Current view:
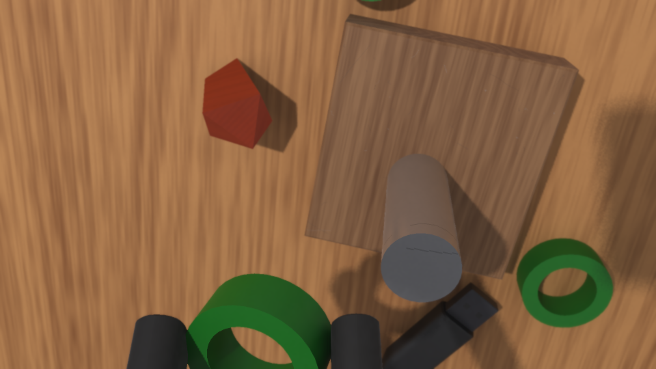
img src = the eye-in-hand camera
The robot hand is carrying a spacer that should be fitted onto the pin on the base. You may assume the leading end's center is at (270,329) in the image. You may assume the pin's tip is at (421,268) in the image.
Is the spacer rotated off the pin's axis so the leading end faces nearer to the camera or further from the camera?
nearer
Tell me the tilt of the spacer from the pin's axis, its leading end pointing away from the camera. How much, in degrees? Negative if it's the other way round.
-3
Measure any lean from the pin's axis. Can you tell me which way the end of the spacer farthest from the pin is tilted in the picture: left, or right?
Left
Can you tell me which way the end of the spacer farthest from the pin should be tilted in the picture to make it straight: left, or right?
Right
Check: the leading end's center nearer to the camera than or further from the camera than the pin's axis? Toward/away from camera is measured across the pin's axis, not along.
further
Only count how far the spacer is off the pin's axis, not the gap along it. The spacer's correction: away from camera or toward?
Toward the camera.
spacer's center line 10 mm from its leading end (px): (250,363)
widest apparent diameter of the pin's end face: 81 px
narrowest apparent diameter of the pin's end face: 69 px
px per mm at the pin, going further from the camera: 4.2
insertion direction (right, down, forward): [0.12, -0.40, 0.91]
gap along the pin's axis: 13.1 mm
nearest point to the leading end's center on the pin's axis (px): (422,305)
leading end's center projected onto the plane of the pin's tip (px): (282,292)
